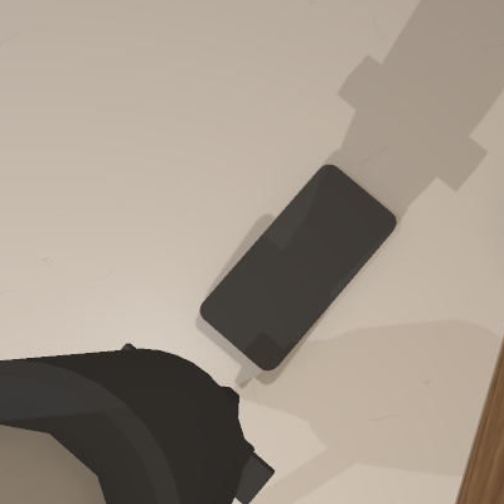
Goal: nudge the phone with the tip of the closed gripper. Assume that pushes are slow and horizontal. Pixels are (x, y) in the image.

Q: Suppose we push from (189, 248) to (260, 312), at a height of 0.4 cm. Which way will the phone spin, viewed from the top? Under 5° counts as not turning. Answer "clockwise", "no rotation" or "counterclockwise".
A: counterclockwise
